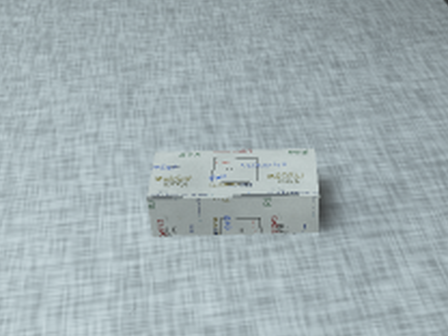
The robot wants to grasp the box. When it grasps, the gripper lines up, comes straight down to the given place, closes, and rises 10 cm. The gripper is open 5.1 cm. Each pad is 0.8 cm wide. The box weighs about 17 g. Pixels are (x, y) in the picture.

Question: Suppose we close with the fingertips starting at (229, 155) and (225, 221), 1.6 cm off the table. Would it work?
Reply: Yes
